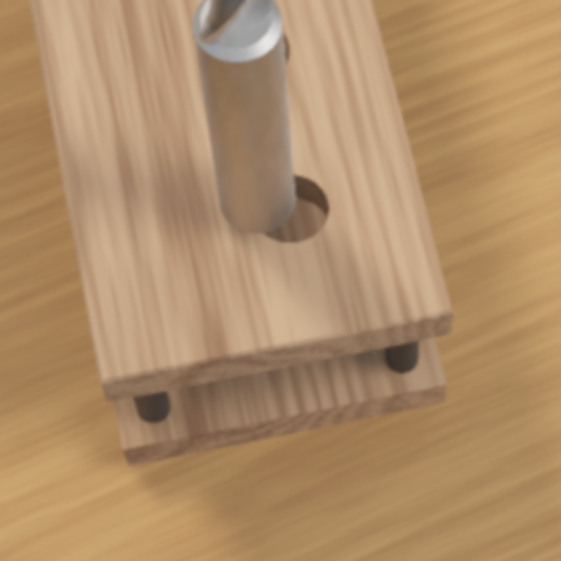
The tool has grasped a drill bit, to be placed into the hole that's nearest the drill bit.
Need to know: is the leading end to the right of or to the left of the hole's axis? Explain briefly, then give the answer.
Leading end at (257, 203), hole at (290, 208)
Gap along the axis ≈ 0.2 mm
Pushed straight in, it lands at (257, 204)
Its miss has a component of 32.1 px to the left
Scale that way ≈ 7.3 px/mm
Offset = 32.1 / 7.3 = 4.4 mm
Answer: left
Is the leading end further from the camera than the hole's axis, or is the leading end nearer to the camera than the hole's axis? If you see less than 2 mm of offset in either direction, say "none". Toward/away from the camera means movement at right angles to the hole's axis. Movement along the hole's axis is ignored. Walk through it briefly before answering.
Leading end at (257, 203), hole at (290, 208)
Gap along the axis ≈ 0.2 mm
Pushed straight in, it lands at (257, 204)
Its miss has a component of 7.5 px further from the camera
Scale that way ≈ 6.46 px/mm
Offset = 7.5 / 6.46 = 1.2 mm
Answer: none
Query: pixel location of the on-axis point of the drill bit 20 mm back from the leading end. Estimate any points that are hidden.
(248, 124)
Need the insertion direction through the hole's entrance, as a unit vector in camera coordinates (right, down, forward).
[-0.01, 0.34, 0.94]
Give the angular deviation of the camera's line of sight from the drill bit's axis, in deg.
30
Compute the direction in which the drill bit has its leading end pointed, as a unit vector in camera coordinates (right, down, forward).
[-0.01, 0.35, 0.94]
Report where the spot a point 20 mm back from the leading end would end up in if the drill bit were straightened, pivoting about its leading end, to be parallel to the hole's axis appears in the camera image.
(248, 125)
